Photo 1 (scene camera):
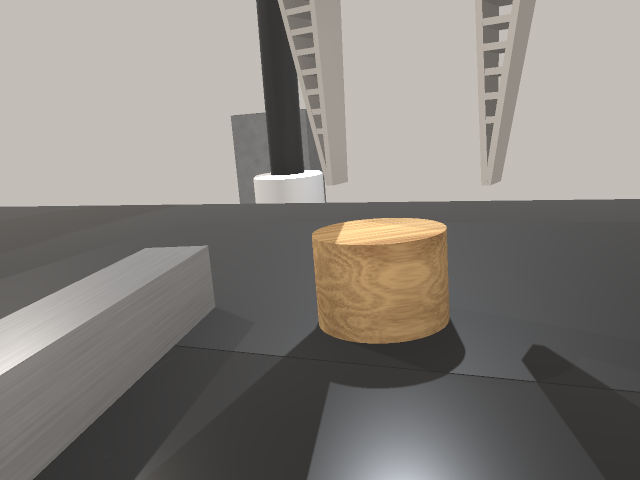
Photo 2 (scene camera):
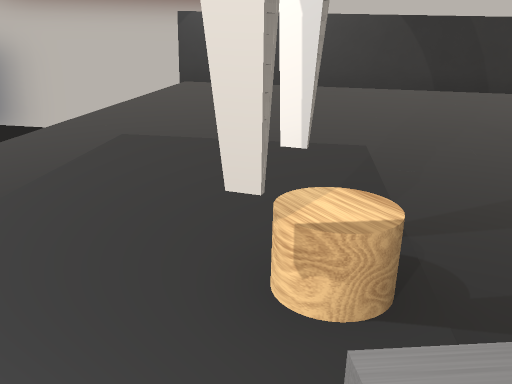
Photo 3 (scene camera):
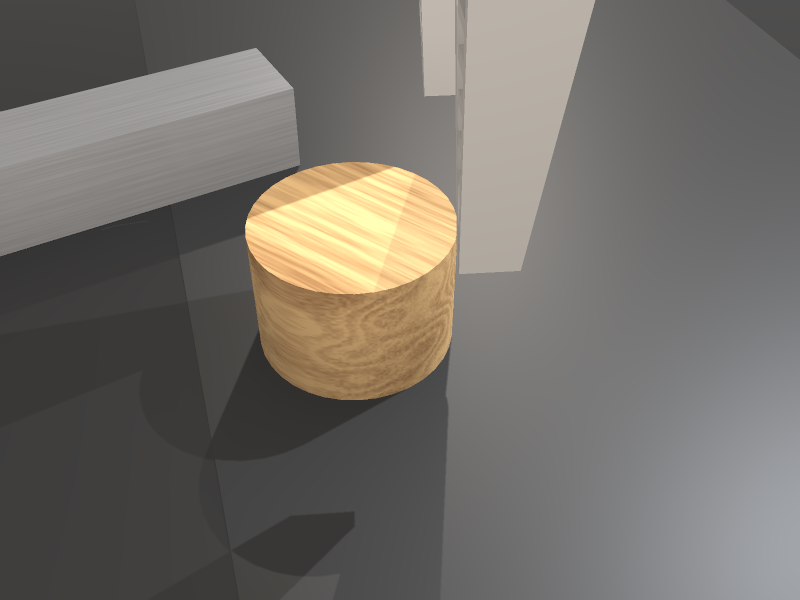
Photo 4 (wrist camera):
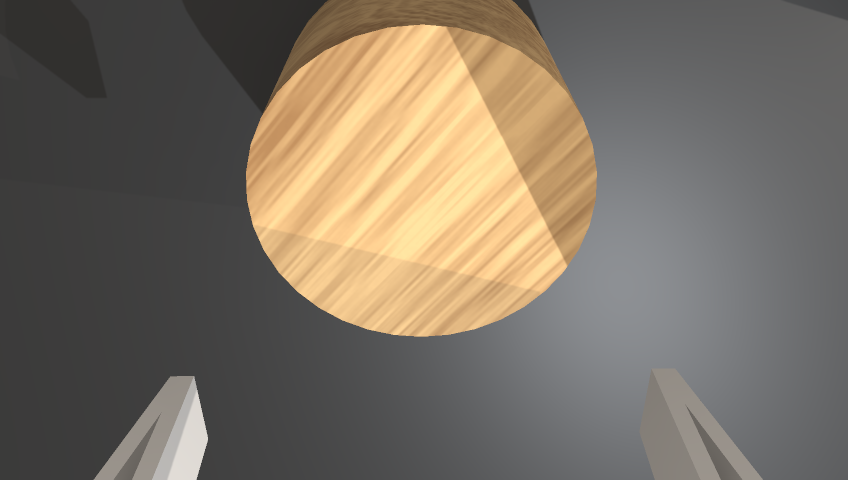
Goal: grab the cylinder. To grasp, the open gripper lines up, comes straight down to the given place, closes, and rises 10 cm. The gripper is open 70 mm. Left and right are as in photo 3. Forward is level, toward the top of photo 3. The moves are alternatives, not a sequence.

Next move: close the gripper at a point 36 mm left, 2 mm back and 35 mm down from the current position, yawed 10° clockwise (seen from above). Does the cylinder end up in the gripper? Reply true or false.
true

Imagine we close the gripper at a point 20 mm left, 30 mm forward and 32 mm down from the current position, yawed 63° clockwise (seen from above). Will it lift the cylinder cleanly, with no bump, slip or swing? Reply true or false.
false

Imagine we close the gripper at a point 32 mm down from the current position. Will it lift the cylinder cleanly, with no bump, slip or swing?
No

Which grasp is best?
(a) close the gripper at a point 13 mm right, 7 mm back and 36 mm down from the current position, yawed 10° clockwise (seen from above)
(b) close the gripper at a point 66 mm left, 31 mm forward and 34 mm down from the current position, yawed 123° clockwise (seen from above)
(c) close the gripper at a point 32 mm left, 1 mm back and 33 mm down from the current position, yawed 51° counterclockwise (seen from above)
(c)

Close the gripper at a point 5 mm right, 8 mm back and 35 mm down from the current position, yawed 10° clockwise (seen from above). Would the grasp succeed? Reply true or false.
false

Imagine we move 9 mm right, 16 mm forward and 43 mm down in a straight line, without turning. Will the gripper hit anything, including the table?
No

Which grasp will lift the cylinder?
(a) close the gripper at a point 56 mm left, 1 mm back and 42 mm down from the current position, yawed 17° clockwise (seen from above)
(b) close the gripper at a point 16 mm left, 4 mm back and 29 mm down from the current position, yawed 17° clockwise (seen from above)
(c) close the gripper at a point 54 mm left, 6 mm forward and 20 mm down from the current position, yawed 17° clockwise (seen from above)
(b)

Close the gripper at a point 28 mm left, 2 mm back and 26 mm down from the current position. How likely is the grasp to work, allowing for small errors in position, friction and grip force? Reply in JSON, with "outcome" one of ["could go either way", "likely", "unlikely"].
{"outcome": "likely"}

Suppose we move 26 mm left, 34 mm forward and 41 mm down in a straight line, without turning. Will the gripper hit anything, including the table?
Yes
